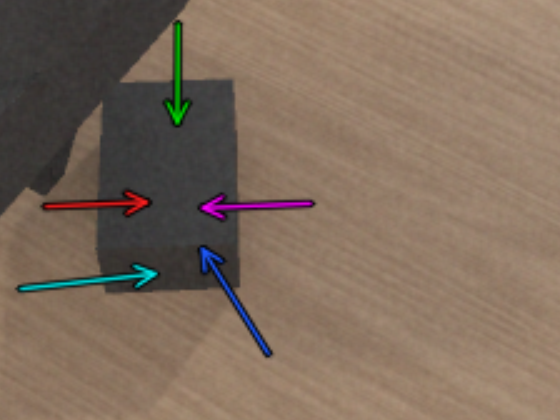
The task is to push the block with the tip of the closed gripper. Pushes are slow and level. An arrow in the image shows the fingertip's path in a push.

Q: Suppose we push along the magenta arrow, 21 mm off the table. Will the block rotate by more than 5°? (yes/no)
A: yes
